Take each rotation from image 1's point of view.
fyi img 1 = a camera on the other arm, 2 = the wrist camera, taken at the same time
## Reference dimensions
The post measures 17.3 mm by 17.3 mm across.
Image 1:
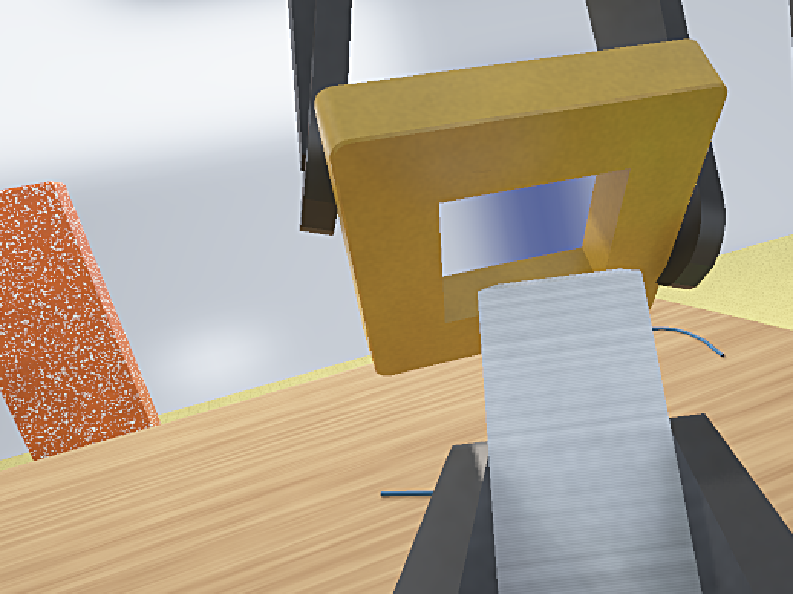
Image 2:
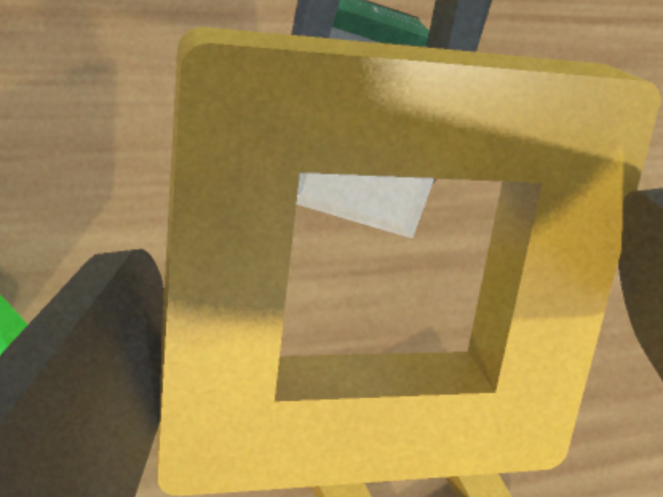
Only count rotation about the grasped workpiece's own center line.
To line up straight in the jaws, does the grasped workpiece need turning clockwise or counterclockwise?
Clockwise

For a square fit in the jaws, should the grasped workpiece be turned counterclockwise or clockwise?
Clockwise
